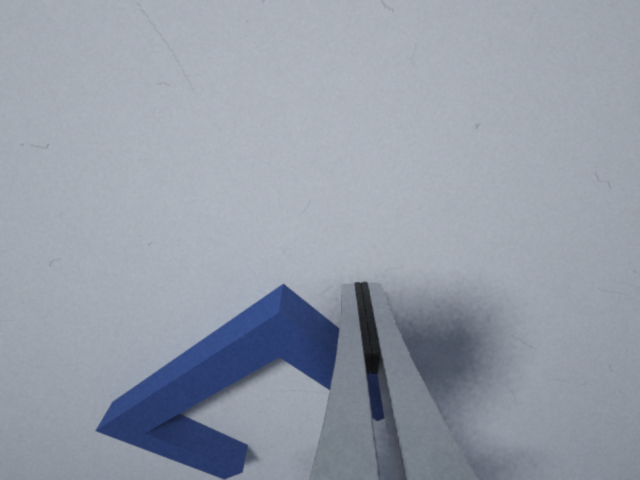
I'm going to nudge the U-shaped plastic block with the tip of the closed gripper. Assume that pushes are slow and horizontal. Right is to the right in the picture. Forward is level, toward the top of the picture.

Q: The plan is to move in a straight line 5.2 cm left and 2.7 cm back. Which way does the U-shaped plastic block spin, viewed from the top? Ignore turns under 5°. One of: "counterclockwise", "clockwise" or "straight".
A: counterclockwise
